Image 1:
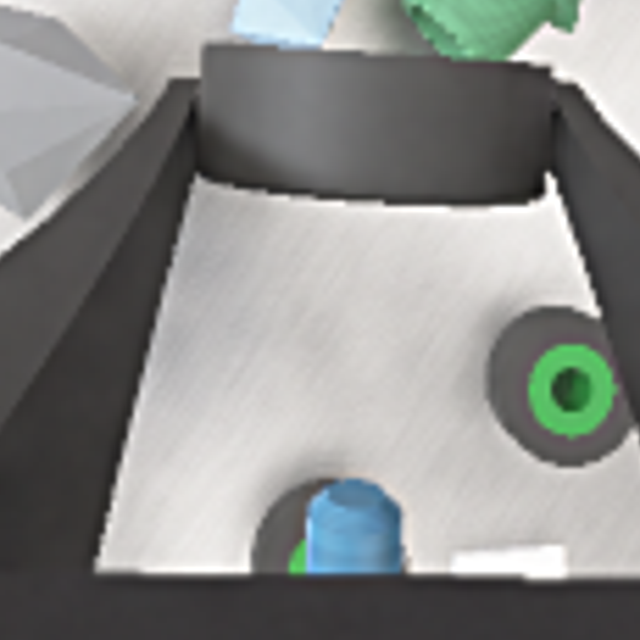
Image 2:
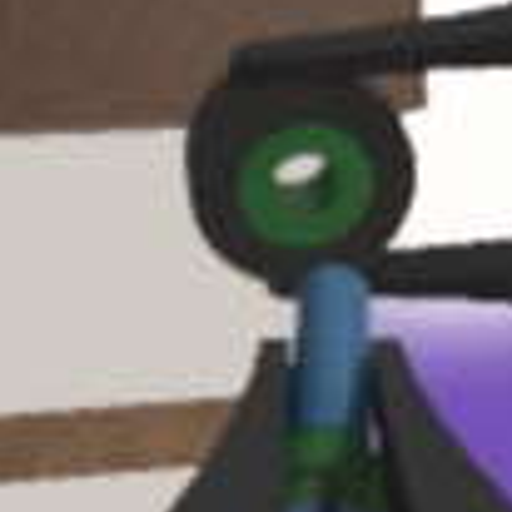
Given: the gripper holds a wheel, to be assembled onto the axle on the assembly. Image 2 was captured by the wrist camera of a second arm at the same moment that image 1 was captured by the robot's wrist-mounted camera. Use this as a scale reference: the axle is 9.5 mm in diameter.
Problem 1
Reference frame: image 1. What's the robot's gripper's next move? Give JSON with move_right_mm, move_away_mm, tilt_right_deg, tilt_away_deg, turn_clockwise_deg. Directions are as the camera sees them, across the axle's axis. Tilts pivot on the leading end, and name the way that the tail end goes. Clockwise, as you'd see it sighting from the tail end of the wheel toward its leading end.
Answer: {"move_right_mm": -0.8, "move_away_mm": -5.0, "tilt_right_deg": -2, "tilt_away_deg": -11, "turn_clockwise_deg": 0}
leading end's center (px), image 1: (369, 186)
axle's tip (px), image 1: (355, 493)
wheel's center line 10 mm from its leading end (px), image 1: (375, 86)
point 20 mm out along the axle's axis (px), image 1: (359, 298)
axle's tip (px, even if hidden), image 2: (333, 289)
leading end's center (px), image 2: (305, 187)
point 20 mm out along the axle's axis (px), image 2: (336, 211)
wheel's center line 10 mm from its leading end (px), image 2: (296, 160)
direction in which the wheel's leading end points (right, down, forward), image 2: [0.15, 0.41, -0.90]
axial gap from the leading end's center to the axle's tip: 29.8 mm
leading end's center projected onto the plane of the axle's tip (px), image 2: (297, 297)
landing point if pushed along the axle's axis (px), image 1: (364, 469)
